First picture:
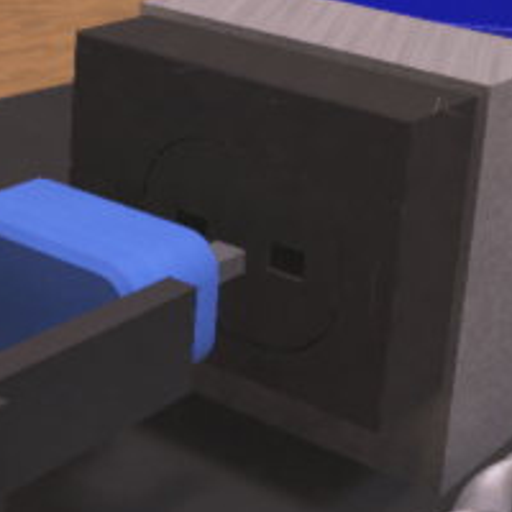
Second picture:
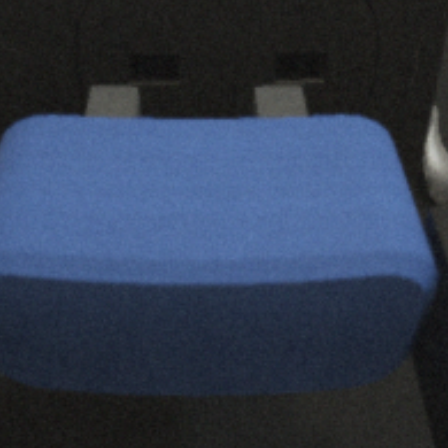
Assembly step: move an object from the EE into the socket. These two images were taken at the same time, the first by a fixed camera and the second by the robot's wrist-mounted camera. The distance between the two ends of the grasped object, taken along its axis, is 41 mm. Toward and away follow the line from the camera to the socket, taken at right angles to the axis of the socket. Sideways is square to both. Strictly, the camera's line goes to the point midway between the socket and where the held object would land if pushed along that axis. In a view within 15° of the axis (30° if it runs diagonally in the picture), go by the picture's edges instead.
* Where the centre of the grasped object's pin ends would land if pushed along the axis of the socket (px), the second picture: (196, 55)
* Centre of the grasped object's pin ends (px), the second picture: (196, 96)
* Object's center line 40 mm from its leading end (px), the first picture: (27, 303)
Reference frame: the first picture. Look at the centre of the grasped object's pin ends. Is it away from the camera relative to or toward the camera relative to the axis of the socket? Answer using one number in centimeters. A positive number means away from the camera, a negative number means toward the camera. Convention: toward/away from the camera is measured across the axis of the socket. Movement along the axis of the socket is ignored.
0.24
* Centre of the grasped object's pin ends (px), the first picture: (182, 238)
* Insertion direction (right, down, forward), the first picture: [0.61, -0.17, 0.78]
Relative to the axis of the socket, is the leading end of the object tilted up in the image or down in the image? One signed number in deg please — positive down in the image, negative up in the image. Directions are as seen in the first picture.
0
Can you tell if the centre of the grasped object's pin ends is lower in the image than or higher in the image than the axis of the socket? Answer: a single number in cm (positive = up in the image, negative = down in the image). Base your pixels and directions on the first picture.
0.48
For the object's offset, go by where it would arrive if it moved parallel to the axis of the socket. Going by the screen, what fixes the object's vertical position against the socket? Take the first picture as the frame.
Bring it lower
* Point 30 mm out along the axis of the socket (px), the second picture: (237, 212)
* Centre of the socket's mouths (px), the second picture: (227, 69)
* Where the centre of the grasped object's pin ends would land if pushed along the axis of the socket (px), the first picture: (216, 223)
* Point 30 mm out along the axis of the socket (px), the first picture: (131, 291)
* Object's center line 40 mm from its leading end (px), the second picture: (196, 338)
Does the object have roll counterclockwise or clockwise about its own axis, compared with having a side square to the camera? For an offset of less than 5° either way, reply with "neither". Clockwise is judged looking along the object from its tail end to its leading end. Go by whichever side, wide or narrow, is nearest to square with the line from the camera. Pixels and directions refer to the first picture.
Clockwise
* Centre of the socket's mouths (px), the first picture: (236, 244)
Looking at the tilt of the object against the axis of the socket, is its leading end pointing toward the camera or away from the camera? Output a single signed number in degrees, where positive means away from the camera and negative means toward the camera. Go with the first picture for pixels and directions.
0
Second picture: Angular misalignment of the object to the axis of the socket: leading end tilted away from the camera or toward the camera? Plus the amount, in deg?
0°
